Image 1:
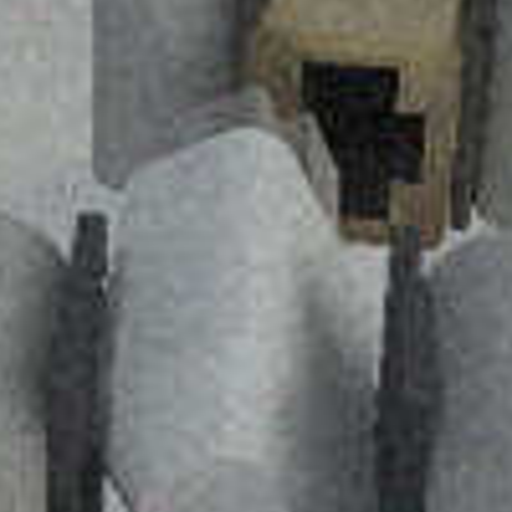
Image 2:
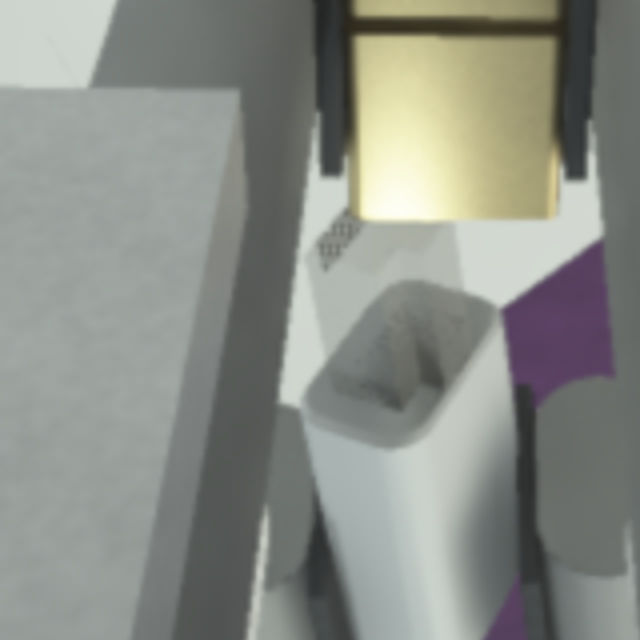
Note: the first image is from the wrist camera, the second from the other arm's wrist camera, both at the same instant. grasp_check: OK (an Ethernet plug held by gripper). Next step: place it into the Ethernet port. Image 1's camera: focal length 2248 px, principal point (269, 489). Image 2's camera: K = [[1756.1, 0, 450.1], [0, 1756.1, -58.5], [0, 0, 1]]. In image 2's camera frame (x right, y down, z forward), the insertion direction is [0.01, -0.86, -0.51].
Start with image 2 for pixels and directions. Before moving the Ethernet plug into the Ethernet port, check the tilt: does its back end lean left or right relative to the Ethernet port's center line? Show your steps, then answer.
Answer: Tip at (376, 216)
30 mm back along its center line: (423, 479)
If it were straight, that would be at (381, 483)
The difference has a component of 42.7 px right
At about 11.41 px/mm, that's 42.7 / 11.41 = 3.7 mm
Its back end leans asin(3.7 / 30) = 7° that way, so its tip points left
Final answer: Right
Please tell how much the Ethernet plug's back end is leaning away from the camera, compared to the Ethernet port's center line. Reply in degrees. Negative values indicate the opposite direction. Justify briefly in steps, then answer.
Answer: Tip at (376, 216)
30 mm back along its center line: (423, 479)
If it were straight, that would be at (381, 483)
The difference has a component of 1.5 px farther from the camera
At about 8.83 px/mm, that's 1.5 / 8.83 = 0.2 mm
Its back end leans asin(0.2 / 30) = 0° that way
Final answer: 0
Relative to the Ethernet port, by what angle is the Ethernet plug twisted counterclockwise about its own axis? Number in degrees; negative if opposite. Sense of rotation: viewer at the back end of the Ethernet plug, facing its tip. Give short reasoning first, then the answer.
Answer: Across its tip, its midline runs from (329, 203) to (425, 228)
Matched to the Ethernet port, that would run from (321, 220) to (432, 211)
So it's rolled about 27° counterclockwise
Final answer: 27
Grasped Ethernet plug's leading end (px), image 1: (252, 168)
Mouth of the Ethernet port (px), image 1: (346, 142)
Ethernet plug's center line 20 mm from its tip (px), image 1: (246, 298)
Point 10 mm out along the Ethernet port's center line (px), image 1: (330, 197)
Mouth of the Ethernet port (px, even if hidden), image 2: (454, 151)
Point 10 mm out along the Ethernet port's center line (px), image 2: (452, 251)
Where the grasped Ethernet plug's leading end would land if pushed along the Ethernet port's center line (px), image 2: (375, 150)
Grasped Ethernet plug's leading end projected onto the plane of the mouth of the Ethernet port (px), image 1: (264, 134)
